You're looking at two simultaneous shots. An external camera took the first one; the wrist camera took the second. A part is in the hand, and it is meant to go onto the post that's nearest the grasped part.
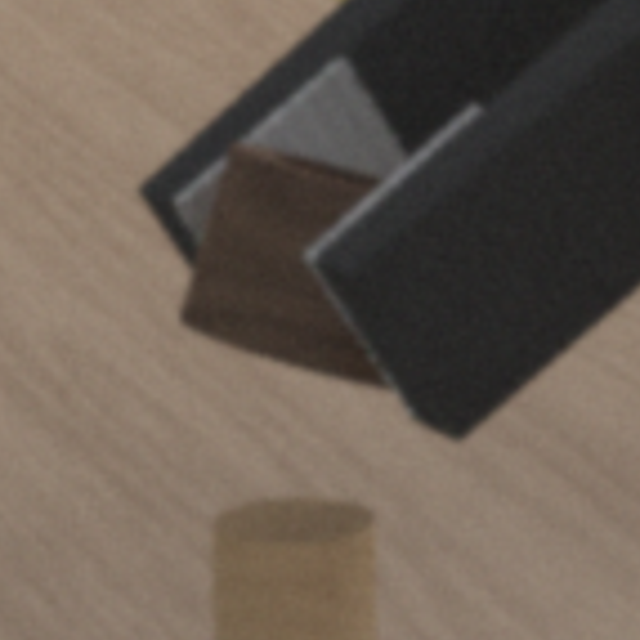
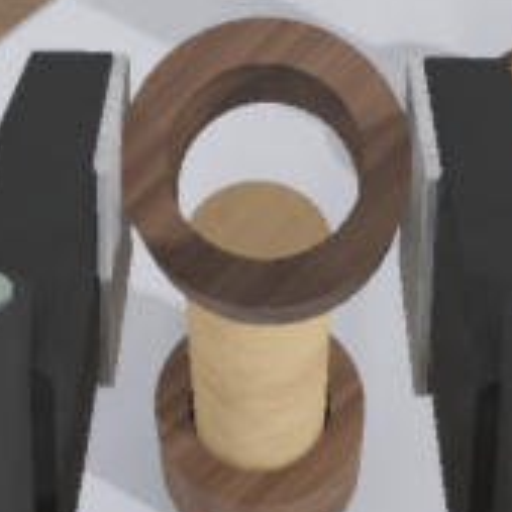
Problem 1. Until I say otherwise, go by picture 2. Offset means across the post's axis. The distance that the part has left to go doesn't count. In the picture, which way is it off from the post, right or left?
right
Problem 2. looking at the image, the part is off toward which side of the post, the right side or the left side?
the right side
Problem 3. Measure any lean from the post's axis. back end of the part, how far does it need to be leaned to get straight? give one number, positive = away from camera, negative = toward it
+20°
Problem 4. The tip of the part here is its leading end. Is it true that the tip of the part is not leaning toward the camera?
Yes
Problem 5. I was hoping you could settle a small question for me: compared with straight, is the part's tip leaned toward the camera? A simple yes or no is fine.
No
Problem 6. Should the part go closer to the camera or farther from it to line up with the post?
Farther
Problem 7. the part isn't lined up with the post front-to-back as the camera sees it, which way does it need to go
back, away from the camera
